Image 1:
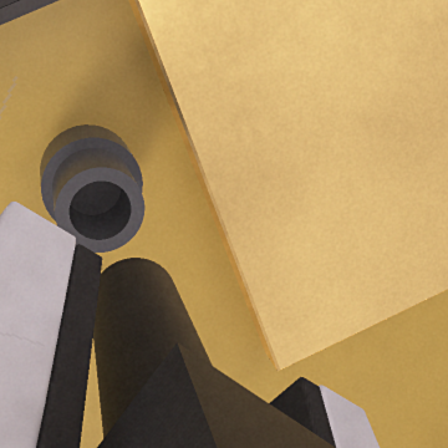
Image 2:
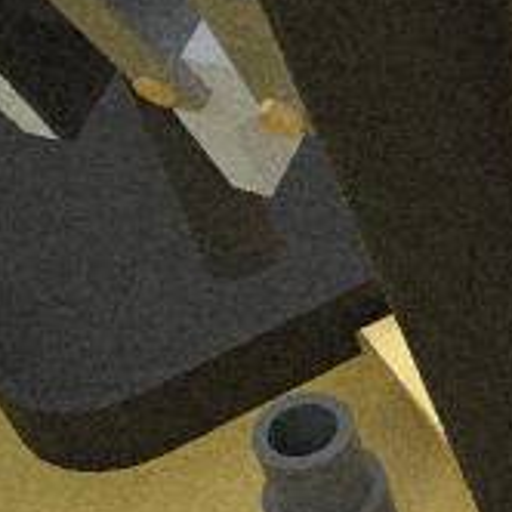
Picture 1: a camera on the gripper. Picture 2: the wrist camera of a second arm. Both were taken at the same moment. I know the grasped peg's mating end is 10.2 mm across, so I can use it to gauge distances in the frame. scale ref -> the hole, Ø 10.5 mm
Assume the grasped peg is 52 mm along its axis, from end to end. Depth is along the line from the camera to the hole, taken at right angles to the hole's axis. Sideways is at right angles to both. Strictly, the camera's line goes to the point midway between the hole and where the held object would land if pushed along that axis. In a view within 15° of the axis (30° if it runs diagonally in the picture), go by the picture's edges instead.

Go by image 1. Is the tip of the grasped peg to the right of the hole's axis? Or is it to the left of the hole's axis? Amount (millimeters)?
0.5 mm right

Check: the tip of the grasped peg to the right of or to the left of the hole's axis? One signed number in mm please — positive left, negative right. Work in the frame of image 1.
-0.5

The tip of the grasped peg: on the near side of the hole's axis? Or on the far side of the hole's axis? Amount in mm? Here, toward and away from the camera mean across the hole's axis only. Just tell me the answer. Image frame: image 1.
0.7 mm to the near side

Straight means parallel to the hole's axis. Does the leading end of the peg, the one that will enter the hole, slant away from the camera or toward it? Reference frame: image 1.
away

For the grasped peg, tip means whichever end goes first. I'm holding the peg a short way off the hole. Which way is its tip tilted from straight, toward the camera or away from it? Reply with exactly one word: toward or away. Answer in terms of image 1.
away

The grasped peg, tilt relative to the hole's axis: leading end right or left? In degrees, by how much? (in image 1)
1.3 deg right
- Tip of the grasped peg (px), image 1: (133, 299)
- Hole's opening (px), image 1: (100, 210)
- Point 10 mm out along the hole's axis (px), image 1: (107, 231)
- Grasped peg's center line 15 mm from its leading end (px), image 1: (149, 358)
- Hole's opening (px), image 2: (302, 430)
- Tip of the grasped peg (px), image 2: (242, 254)
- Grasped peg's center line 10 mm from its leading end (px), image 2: (218, 194)
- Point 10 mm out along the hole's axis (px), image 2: (286, 385)
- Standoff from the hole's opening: 35.3 mm
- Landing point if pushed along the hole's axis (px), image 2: (304, 425)
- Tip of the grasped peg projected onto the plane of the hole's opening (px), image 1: (102, 206)
